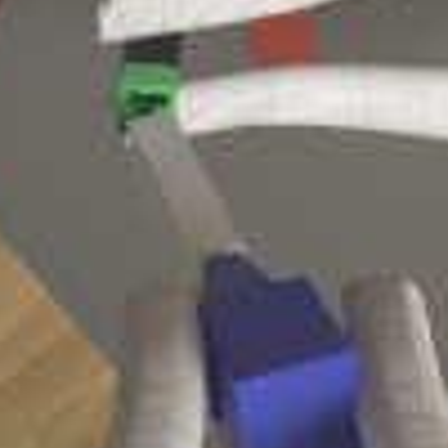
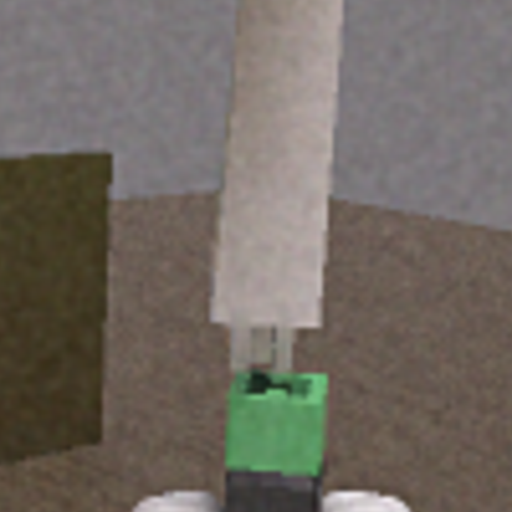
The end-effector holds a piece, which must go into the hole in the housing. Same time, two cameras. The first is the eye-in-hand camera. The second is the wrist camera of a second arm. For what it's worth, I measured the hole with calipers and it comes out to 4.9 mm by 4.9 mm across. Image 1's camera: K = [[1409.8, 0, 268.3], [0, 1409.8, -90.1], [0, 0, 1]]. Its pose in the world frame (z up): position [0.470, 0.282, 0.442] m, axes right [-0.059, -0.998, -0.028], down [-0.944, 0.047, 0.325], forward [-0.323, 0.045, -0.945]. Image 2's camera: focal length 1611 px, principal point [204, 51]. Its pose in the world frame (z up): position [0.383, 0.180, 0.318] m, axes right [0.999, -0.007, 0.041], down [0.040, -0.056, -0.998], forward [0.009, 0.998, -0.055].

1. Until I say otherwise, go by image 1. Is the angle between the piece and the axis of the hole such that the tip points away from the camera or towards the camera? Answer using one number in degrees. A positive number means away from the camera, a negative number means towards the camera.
5

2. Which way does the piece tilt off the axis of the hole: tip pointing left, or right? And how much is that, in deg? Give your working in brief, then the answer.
Tip at [145, 132]
50 mm back along its center line: [268, 361]
If it were straight, that would be at [118, 400]
The difference has a component of 144.8 px right
At about 11.11 px/mm, that's 144.8 / 11.11 = 13.0 mm
Its back end leans asin(13.0 / 50) = 15° that way, so its tip points left
So: Left, 15°

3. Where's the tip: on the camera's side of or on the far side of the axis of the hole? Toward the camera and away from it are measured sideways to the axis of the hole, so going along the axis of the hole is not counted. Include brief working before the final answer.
Image 1: tip at [145, 132], hole at [146, 111]
Image 2: tip at [258, 356], hole at [278, 385]
Let g be the gap along the axis, d the offset away from image 1's camera, and s the offset to the right in image 1
s ≈ 0.2 mm
In image 1 it looks 2.5 mm out along the axis: 0.46 g + 0.89 d = 2.5
In image 2 it looks 2.1 mm out along the axis: 0.95 g + 0.04 d - 0.31 s = 2.1
Solving: g = 2.2 mm, d = 1.7 mm
So: Far side
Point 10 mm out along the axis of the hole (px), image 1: [142, 151]
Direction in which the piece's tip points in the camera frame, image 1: [-0.30, -0.27, 0.91]
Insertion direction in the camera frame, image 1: [-0.03, -0.33, 0.94]
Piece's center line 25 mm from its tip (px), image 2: [284, 65]
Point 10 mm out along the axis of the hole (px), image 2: [283, 261]
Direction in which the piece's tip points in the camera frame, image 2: [-0.06, 0.92, 0.38]
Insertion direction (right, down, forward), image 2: [-0.03, 0.99, 0.12]
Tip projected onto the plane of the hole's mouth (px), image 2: [257, 384]
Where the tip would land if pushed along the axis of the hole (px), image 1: [146, 123]
